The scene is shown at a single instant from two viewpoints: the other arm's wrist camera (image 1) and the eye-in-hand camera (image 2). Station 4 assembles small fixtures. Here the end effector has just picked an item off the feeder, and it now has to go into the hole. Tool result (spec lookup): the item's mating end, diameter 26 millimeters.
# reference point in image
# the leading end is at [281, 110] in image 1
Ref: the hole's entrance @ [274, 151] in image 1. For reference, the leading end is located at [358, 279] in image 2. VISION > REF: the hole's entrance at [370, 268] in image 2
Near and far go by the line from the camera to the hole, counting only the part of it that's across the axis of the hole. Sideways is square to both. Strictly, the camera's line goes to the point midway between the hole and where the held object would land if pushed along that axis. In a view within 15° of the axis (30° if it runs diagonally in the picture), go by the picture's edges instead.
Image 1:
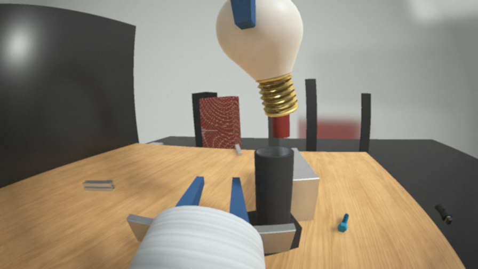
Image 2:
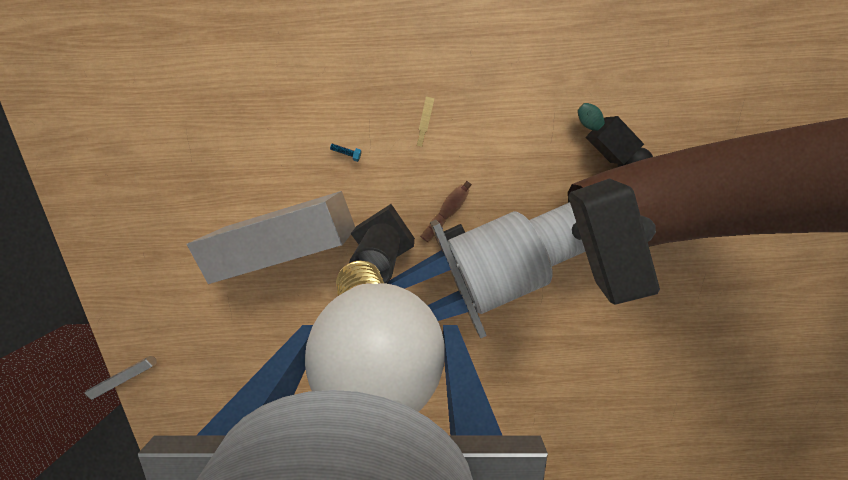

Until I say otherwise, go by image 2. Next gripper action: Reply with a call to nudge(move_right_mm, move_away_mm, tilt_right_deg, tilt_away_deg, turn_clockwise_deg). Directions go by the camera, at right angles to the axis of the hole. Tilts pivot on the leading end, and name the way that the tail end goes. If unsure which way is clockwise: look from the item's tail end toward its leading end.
nudge(4.3, 4.5, -19, 0, 0)
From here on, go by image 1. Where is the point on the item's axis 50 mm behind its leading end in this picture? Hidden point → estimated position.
[263, 41]
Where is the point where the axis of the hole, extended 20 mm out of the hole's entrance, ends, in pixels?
[273, 124]
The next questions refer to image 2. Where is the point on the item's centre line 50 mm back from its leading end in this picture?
[373, 337]
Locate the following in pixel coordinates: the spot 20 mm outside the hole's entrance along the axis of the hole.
[365, 281]
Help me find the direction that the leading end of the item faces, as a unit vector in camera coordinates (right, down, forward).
[-0.30, -0.41, 0.86]
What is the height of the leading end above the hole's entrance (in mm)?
30.0 mm
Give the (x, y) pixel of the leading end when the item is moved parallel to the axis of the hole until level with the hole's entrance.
[367, 260]
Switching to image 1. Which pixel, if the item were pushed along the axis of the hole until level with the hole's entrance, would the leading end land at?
[282, 150]
